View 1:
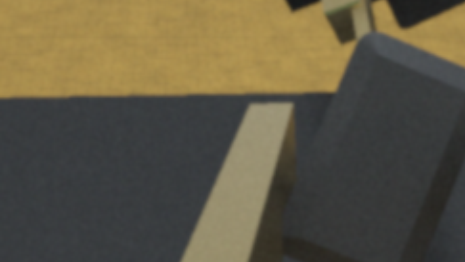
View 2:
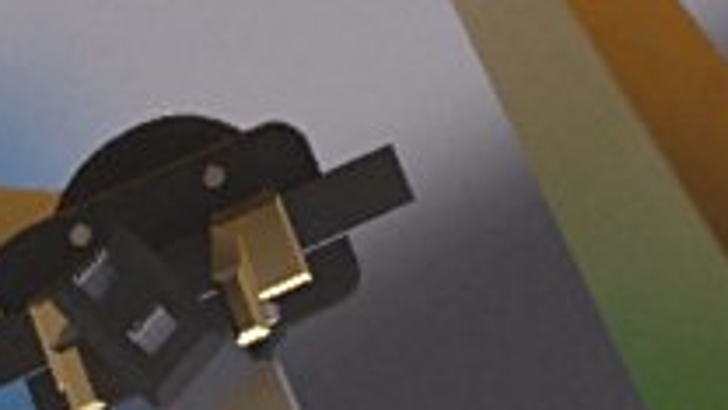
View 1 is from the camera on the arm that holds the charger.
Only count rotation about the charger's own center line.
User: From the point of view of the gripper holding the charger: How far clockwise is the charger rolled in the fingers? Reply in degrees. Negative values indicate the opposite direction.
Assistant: 25
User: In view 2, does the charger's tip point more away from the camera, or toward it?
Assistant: toward
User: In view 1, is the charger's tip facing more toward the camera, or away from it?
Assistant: away
